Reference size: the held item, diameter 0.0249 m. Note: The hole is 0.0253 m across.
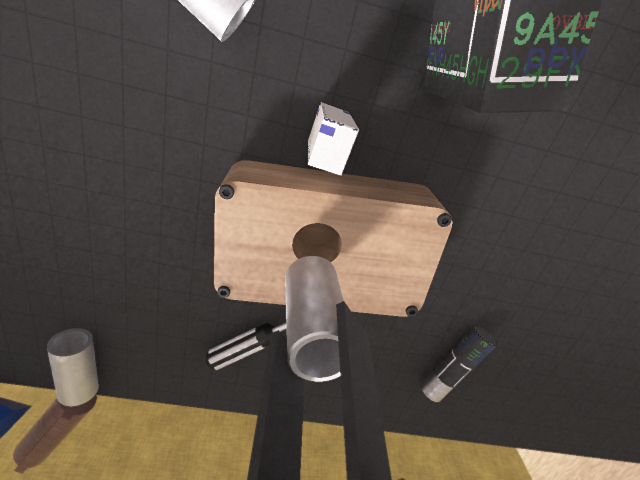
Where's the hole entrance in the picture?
(317, 245)
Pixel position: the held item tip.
(311, 278)
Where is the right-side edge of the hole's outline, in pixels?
(341, 244)
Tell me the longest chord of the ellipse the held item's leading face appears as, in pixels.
52
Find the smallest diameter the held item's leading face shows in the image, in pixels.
42
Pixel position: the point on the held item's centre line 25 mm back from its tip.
(315, 312)
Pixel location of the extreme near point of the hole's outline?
(316, 223)
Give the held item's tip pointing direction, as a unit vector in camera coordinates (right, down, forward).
[-0.10, -0.48, 0.87]
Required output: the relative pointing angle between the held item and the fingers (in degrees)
6
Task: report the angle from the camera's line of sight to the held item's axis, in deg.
35
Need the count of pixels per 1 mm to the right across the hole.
2.0
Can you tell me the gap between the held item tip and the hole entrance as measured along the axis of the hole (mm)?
16
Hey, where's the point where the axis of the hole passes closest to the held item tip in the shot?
(317, 262)
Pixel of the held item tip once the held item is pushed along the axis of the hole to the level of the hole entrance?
(310, 259)
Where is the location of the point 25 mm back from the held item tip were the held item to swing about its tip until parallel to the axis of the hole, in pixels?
(311, 312)
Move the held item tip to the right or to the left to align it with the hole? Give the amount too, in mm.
3 mm right
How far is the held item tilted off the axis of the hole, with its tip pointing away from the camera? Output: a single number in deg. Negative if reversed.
0
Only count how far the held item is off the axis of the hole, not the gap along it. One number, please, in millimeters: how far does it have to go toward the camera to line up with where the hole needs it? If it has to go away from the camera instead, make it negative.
+8 mm
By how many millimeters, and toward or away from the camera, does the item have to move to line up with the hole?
8 mm toward the camera.
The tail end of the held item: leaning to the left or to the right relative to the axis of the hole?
right
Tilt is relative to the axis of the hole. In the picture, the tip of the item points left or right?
left
